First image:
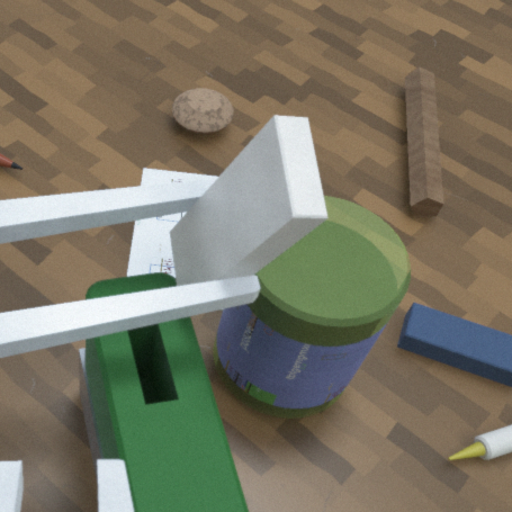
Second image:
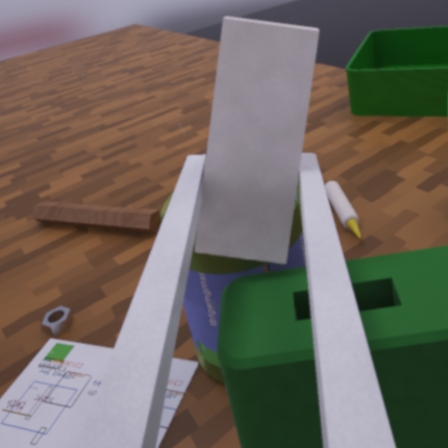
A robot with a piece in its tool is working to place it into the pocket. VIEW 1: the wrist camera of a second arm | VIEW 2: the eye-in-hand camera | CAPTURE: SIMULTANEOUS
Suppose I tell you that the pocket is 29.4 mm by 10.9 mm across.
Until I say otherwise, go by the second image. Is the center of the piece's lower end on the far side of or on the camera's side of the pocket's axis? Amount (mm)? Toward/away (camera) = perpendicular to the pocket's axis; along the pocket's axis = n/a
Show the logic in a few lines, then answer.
The second image: bottom at [241, 252], pocket at [345, 298]
The first image: bottom at [187, 271], pocket at [151, 362]
Let g be the gap along the axis, d the offset away from the second image's camera, and s the offset to the right in the second image
s ≈ -28.3 mm
In the second image it looks 16.0 mm out along the axis: 0.73 g + 0.68 d + 0.09 s = 16.0
In the first image it looks 7.0 mm across the axis (right is positive): 0.92 d + 0.4 s = 7.0
Solving: g = 6.9 mm, d = 19.9 mm
So: 19.9 mm to the far side

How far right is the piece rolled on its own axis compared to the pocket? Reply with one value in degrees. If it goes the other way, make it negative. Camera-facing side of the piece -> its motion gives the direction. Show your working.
Across its bottom, its midline runs from [198, 246] to [283, 257]
Matched to the pocket, that would run from [198, 247] to [283, 257]
So it's rolled about 2° left
So: -2

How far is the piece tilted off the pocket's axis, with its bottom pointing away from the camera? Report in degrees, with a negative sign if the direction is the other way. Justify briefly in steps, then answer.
If it were straight, the piece would be seen about 53° from end-on
It's seen about 65° from end-on
Its upper end leans 65 - 53 = 12° away from the camera, so its bottom points towards the camera
So: -12

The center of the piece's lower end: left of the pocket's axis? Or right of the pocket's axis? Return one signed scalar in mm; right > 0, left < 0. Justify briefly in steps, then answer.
Bottom at [241, 252], pocket at [345, 298]
Gap along the axis ≈ 6.8 mm
Pushed straight in, it lands at [244, 269]
Its miss has a component of 93.5 px left
Scale that way ≈ 3.3 px/mm
Offset = 93.5 / 3.3 = 28.3 mm
So: -28.3

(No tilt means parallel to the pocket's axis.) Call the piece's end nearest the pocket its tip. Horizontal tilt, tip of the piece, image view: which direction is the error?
Left

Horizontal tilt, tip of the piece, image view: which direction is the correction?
Right
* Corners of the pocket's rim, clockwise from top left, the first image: [126, 327], [158, 322], [178, 399], [145, 404]
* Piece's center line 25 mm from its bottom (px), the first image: [219, 241]
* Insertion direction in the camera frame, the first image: [0.00, 0.52, 0.85]
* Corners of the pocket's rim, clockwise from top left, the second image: [292, 292], [391, 277], [402, 305], [295, 321]
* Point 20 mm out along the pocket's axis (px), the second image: [337, 239]
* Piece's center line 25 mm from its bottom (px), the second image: [251, 175]
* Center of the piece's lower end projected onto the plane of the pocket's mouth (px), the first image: [185, 282]
